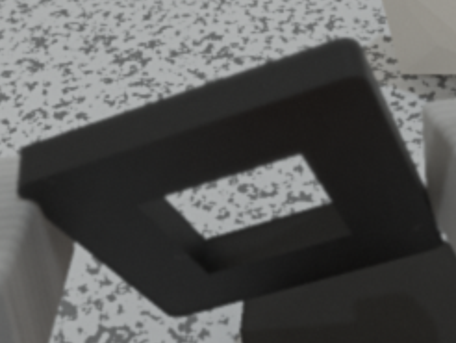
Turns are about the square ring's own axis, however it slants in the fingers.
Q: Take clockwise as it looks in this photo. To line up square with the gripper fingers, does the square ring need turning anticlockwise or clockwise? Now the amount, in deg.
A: clockwise, 18°
